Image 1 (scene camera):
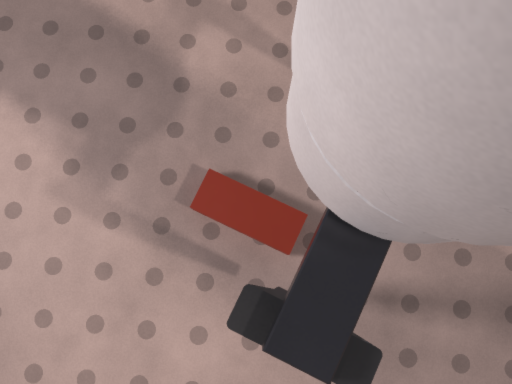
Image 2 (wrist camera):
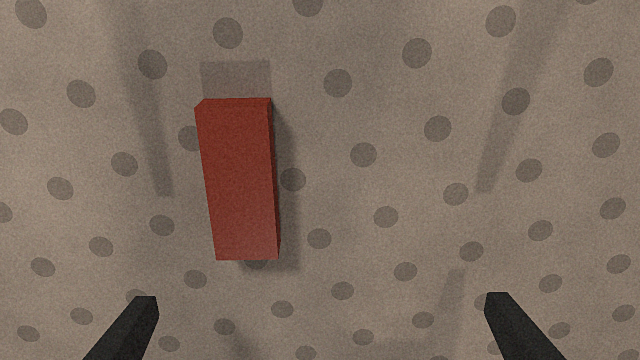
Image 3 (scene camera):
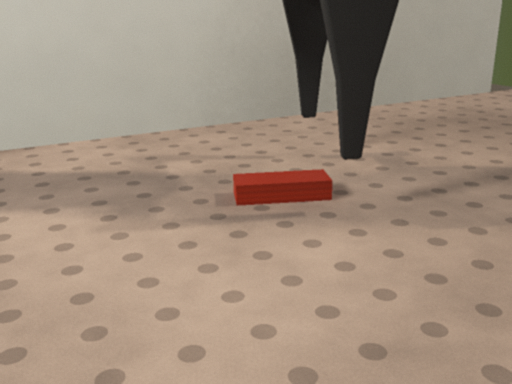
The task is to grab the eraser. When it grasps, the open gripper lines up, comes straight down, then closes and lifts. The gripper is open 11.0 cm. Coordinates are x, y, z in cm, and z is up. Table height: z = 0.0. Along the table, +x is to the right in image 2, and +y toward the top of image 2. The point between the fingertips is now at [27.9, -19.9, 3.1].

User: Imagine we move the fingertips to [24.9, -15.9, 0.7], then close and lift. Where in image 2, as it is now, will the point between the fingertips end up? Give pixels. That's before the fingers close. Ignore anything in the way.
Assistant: [235, 166]

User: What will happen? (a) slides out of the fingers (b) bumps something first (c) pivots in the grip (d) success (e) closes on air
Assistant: d
